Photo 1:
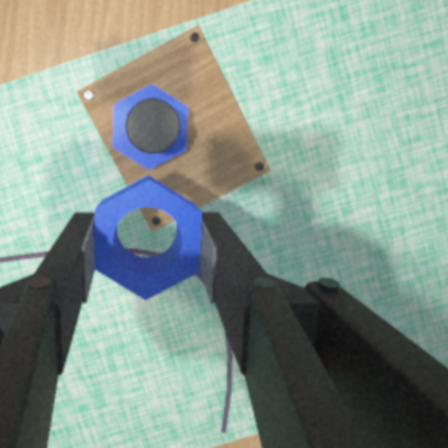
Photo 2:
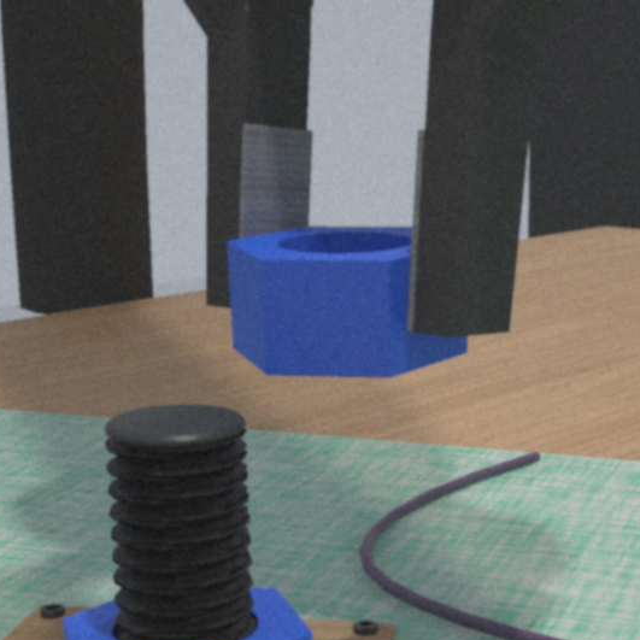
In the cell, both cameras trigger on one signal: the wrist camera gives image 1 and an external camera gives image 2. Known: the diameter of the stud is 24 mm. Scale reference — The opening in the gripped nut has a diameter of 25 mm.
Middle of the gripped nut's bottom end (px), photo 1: (146, 227)
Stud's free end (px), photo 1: (152, 125)
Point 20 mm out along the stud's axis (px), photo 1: (154, 124)
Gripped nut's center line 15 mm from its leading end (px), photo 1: (147, 237)
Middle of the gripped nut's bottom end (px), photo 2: (348, 351)
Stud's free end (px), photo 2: (175, 419)
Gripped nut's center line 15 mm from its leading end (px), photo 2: (346, 271)
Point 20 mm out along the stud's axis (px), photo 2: (169, 299)
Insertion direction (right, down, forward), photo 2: [0.01, 0.97, 0.26]
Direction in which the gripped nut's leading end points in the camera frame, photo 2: [0.02, 0.96, 0.29]
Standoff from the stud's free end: 5 mm
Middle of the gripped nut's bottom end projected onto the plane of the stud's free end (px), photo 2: (349, 375)
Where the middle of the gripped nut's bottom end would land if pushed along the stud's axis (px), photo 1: (146, 225)

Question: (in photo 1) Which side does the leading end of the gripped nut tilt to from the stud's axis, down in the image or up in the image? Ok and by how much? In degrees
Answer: 1.7° down

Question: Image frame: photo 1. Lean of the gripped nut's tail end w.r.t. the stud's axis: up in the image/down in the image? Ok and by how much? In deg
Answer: 1.7° up

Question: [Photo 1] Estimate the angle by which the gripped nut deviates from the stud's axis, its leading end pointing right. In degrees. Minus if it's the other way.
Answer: 0.7

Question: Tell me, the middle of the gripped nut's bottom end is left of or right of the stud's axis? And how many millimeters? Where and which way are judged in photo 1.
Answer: 3 mm left

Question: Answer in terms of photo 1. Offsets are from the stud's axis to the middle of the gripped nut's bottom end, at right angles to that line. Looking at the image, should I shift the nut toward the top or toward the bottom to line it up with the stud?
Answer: Shift it toward the top of the image.

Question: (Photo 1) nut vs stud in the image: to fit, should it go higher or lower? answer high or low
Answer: high
